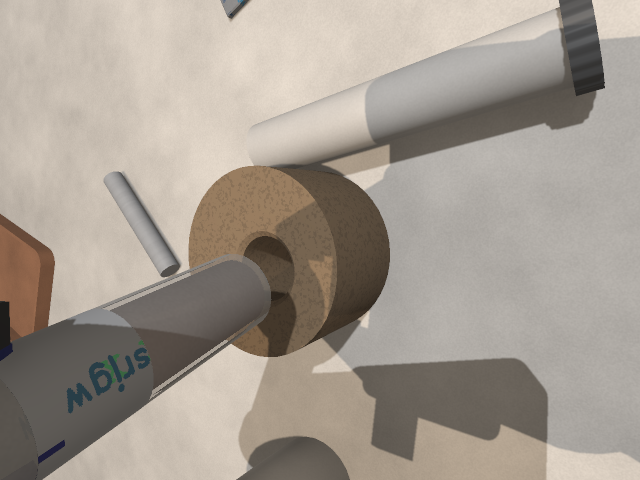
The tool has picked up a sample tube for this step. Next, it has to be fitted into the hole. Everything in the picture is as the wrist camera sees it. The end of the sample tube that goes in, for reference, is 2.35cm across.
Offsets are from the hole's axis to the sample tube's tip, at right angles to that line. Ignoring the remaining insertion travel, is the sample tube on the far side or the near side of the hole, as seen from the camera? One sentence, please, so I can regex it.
It is on the near side.
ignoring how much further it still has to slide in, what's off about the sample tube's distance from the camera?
it's too close
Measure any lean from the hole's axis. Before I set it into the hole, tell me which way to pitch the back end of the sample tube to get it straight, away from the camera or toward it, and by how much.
Away from the camera by 5°
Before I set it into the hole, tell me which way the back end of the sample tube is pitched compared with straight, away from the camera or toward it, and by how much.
Toward the camera by 5°
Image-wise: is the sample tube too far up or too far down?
Too far down
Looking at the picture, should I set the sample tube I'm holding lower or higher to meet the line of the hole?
higher
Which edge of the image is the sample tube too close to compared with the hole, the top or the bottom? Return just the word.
bottom
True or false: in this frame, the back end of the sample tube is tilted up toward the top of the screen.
False
